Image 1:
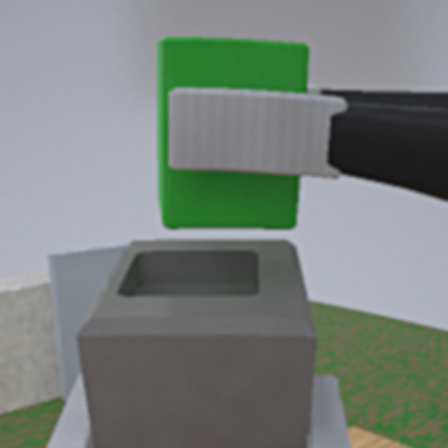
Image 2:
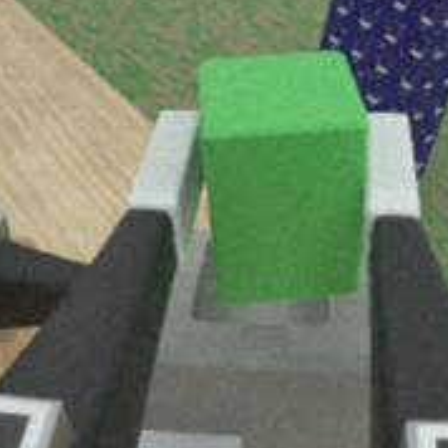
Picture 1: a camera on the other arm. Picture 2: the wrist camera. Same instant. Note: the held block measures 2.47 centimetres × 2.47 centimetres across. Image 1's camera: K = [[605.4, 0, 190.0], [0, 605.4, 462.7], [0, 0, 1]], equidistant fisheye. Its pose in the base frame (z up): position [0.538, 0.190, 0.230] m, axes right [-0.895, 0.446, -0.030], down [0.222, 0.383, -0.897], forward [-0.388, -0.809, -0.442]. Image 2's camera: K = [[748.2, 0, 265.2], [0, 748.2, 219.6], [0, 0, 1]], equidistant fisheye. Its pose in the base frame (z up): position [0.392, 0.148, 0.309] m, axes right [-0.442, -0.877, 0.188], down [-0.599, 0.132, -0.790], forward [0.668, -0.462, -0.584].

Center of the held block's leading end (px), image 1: (222, 212)
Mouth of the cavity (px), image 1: (192, 270)
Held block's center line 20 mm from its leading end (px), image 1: (225, 113)
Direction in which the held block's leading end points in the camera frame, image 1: [-0.01, 0.78, 0.63]
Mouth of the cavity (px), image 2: (264, 278)
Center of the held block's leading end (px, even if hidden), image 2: (282, 254)
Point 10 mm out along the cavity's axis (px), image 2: (263, 238)
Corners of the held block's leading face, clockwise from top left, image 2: (216, 219), (335, 210), (356, 293), (221, 305)
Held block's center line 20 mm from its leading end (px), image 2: (280, 164)
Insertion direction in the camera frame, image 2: [0.02, 0.81, 0.59]
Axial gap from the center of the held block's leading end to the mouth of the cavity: 11.0 mm
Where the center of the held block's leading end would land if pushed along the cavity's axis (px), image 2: (283, 299)
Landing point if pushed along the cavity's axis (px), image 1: (223, 263)
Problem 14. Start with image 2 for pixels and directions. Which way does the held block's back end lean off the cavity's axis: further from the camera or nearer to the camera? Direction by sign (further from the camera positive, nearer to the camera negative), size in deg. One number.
-3
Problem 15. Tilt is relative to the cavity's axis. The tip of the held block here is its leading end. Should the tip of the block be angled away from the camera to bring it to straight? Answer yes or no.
no
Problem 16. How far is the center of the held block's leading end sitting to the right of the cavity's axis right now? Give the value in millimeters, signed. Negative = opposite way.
+3.6
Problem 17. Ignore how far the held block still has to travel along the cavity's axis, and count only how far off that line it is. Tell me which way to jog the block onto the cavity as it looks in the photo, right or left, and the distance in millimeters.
Left, 3.6 millimeters
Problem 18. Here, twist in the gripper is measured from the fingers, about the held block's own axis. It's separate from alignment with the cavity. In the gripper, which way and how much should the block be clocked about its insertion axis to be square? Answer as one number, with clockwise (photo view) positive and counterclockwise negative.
10°
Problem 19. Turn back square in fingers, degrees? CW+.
+10°
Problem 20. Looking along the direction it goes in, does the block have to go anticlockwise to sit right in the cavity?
No
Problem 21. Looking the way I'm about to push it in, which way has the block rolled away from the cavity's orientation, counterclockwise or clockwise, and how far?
Counterclockwise, 10°.
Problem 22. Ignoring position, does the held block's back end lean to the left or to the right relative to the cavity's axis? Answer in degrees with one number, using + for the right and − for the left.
-1
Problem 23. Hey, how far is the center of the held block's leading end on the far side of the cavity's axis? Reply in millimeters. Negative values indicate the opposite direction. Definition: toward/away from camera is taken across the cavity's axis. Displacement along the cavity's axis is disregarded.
-6.5
